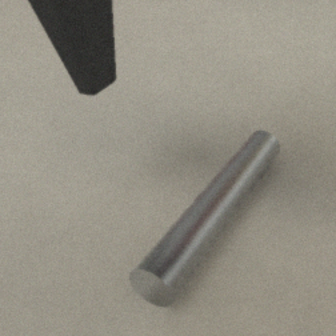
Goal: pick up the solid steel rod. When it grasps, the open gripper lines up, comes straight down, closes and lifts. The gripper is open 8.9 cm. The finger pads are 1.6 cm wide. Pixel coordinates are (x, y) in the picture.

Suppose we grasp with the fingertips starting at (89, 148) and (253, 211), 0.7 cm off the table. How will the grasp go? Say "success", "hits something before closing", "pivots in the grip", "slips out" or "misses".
success
